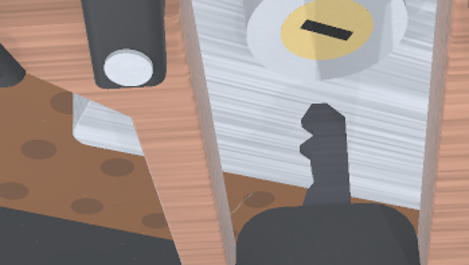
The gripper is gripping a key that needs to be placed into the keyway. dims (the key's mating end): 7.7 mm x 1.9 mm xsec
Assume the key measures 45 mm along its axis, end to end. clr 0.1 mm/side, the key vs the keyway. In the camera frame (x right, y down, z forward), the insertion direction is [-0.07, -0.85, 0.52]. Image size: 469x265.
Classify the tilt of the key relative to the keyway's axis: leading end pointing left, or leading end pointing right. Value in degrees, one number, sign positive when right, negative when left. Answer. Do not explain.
3.7
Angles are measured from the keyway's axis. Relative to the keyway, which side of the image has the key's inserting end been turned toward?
Right
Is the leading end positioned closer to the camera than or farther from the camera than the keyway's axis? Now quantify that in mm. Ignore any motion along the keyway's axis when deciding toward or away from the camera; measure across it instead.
farther, 12.0 mm
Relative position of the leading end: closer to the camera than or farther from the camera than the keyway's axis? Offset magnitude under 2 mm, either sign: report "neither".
farther
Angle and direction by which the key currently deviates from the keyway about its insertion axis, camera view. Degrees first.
30.6° counterclockwise
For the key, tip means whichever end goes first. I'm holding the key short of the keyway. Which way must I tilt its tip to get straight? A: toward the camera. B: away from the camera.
A
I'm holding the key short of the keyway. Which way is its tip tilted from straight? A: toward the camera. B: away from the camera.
B
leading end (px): [319, 107]
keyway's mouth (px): [326, 30]
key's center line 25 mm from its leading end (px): [326, 243]
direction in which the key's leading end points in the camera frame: [0.00, -0.81, 0.58]
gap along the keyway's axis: 4.9 mm
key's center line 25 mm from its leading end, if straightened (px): [338, 250]
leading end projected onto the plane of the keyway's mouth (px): [315, 82]
